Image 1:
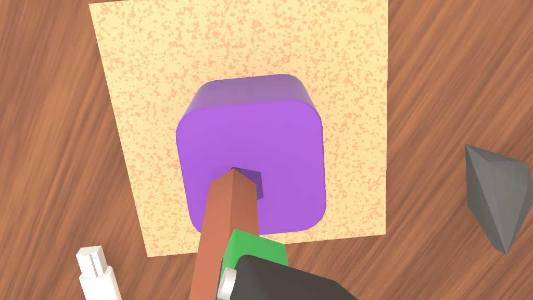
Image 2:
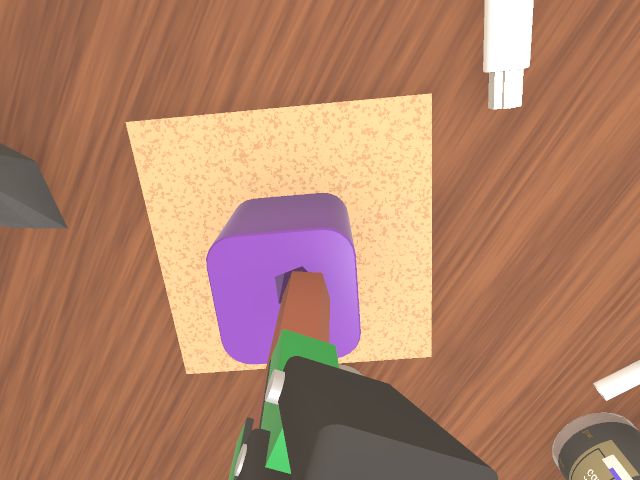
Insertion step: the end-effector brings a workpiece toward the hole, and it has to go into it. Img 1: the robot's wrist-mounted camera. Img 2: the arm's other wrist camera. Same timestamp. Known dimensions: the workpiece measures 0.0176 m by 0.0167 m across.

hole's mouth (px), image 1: (242, 186)
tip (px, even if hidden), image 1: (233, 189)
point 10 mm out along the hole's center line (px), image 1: (241, 199)
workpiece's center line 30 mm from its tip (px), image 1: (230, 232)
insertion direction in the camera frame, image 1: [-0.03, -0.35, 0.94]
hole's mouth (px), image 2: (297, 288)
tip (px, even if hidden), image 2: (306, 289)
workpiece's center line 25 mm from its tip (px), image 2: (302, 326)
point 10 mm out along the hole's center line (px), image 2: (295, 301)
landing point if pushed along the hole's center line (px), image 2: (306, 287)
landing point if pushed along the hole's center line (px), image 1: (233, 187)
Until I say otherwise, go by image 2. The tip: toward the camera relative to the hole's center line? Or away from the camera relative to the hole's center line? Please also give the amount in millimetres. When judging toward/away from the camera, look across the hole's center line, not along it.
toward, 0.8 mm
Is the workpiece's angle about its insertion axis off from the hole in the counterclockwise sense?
No.
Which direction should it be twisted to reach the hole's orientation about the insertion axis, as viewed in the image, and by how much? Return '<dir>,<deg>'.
counterclockwise,26
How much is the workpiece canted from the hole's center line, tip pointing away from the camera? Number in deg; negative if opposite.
0
